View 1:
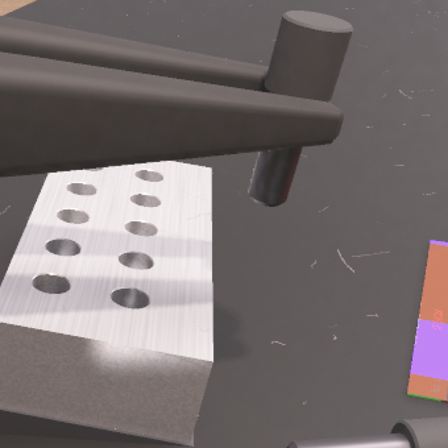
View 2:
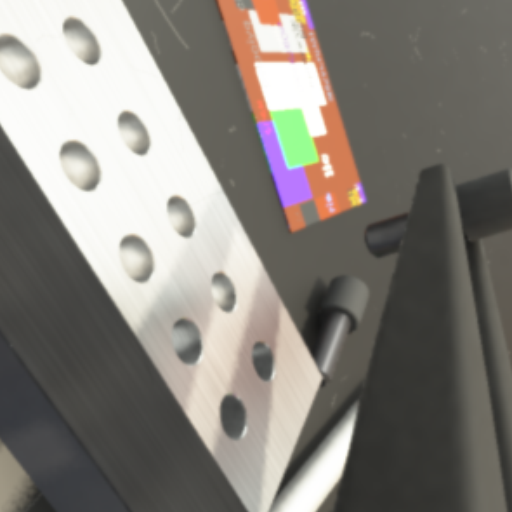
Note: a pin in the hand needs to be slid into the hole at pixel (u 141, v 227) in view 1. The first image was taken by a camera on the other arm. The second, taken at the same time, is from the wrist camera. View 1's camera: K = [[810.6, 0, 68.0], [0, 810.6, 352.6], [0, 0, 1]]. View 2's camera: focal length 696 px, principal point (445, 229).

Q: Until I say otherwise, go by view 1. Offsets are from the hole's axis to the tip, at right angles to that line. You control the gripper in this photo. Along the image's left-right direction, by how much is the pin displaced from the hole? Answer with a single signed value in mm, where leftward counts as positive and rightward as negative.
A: -27.3 mm

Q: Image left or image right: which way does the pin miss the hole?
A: Image right

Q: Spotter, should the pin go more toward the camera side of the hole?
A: No
